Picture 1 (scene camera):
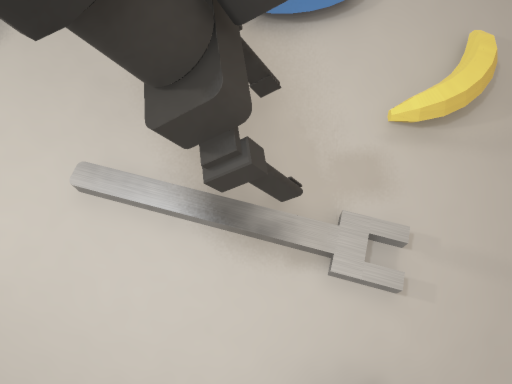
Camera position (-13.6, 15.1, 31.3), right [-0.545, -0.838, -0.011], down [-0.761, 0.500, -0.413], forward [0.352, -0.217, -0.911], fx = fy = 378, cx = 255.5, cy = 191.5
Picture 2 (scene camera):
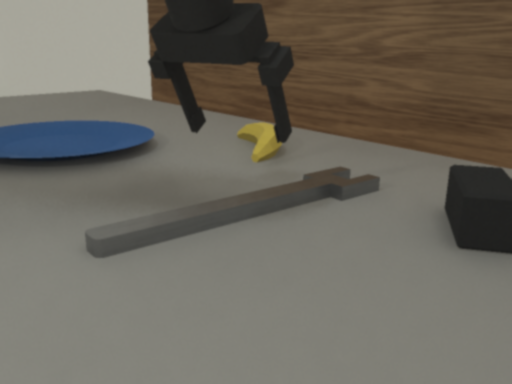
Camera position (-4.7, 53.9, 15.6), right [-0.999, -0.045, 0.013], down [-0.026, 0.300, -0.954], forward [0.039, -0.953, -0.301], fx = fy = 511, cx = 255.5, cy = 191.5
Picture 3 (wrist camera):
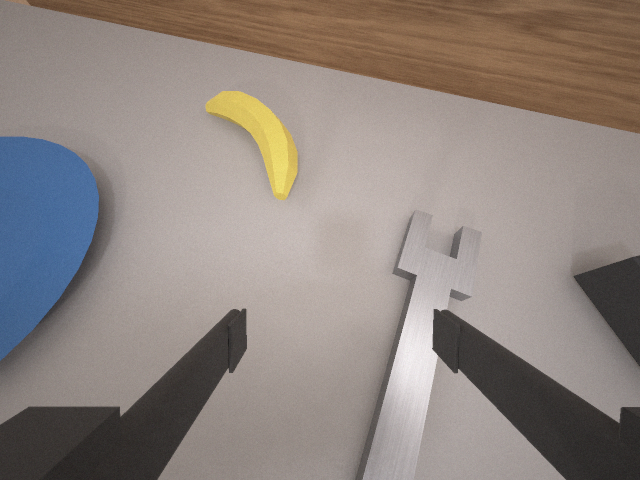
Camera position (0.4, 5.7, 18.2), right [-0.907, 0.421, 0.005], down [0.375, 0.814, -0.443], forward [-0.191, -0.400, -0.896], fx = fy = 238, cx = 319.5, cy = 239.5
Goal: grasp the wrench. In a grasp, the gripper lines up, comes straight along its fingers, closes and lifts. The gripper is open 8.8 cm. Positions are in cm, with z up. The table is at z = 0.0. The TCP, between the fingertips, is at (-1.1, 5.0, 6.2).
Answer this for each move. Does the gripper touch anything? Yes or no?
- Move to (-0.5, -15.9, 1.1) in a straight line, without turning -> Yes
